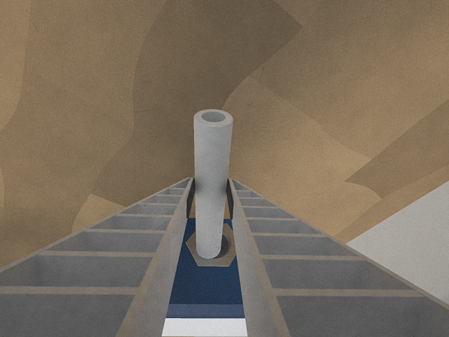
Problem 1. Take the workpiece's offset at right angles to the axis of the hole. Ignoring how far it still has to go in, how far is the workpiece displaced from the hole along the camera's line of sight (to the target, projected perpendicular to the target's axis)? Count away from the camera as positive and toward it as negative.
-4.4 mm
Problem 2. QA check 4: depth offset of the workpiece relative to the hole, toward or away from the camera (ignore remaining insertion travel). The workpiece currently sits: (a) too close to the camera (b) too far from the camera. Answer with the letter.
a
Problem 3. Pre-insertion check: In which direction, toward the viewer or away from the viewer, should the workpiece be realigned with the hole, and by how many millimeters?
Away from the viewer, 4.4 mm
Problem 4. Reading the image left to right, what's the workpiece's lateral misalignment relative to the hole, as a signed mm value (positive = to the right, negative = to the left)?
-4.1 mm
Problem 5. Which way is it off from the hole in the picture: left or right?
Left
